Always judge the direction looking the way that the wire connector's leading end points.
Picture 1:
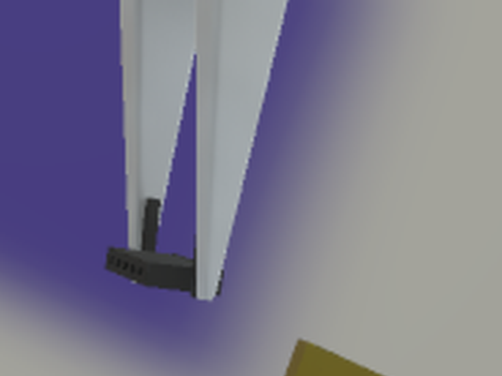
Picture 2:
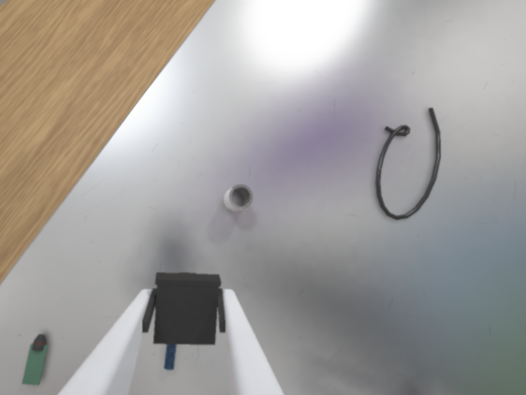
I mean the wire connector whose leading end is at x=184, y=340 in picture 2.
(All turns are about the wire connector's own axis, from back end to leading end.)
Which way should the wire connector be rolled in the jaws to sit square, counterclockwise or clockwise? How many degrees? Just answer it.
Clockwise, 5 deg
